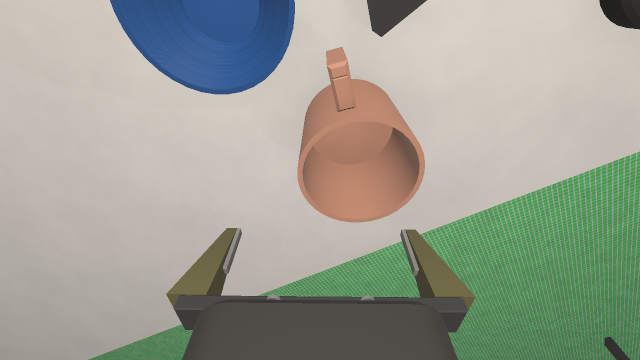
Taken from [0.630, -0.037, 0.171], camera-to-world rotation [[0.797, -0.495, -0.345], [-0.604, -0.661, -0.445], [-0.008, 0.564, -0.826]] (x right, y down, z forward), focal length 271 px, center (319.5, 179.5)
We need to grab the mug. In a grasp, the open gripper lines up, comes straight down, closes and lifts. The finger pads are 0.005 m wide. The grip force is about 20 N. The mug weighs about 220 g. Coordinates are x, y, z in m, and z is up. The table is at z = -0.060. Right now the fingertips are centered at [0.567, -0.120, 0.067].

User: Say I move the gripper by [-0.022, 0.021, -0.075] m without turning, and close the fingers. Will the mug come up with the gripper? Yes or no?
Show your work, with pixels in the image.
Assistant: Open fingertips: [225, 156] and [338, 156]
Their height above the table: 0.052 m
Way in: clear.
The fingers overlap it by 0.030 m from their tips.
Width at the pads: 0.003 m
Once gripped, the pads press on it about 5° from head-on.
Weight: about 220 g
Center of mass: [352, 136], 0.039 m horizontally from the middle of where it's gripped
The pads can hold that.
Answer: Yes
